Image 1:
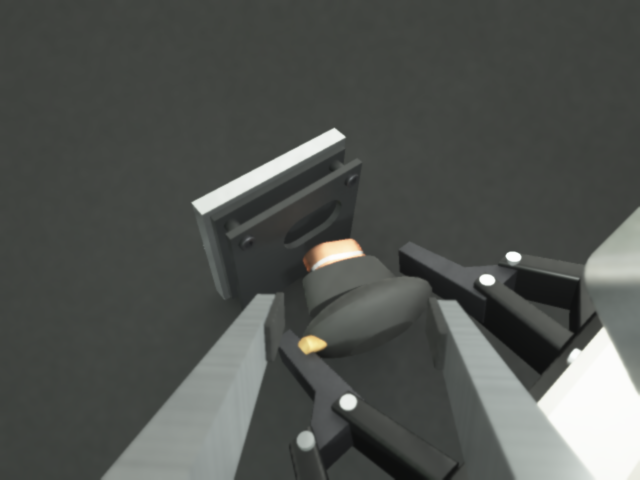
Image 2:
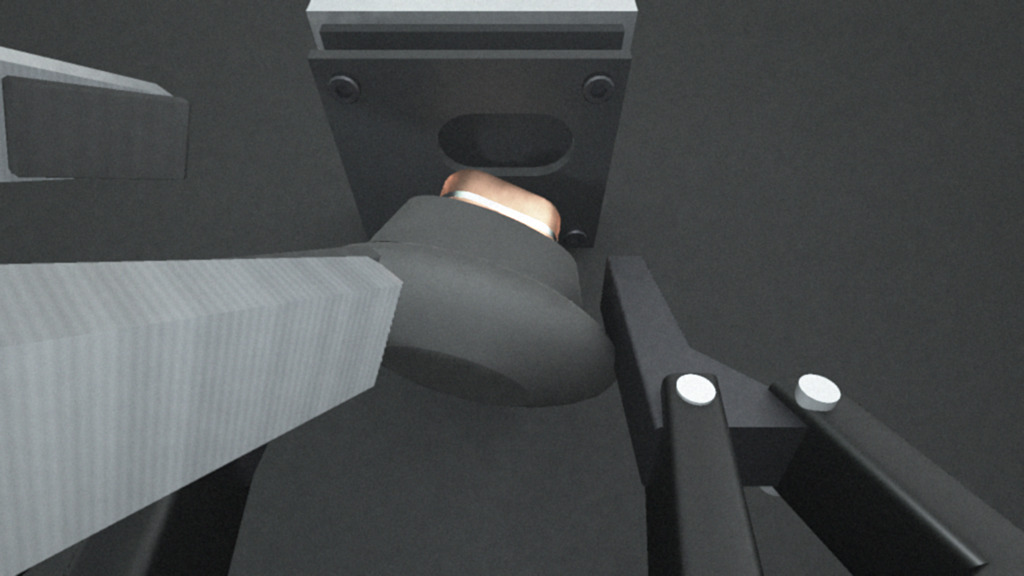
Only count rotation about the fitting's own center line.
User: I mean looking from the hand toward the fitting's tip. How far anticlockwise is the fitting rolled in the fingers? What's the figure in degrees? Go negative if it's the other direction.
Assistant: -22.0
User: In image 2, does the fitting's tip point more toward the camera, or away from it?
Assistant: away
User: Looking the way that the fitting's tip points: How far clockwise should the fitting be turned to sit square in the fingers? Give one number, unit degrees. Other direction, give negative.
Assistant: -22.0
